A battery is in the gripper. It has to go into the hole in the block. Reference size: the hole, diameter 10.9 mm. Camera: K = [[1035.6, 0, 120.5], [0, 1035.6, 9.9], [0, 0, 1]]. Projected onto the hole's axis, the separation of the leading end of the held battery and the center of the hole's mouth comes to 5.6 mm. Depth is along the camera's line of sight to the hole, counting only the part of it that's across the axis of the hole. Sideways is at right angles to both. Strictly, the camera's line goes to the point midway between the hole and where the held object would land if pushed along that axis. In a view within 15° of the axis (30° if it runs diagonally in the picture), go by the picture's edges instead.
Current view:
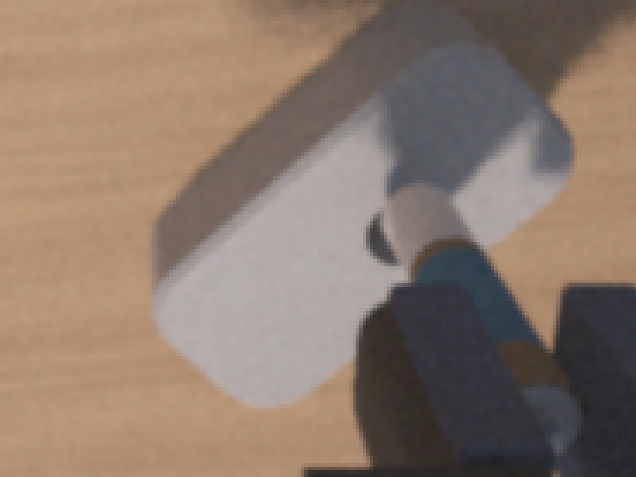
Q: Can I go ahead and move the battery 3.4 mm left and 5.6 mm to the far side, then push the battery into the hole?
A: Yes. It's already straight, so go ahead.
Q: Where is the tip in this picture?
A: (417, 215)
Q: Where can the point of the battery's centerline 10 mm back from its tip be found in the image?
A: (438, 251)
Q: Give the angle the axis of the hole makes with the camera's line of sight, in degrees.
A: 33
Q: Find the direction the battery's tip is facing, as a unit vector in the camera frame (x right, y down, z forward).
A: [-0.01, -0.30, 0.95]
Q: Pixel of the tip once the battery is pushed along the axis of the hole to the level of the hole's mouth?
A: (407, 196)
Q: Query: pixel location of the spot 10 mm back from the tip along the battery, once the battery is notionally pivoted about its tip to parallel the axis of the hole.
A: (437, 251)
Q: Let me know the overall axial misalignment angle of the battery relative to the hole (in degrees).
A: 0
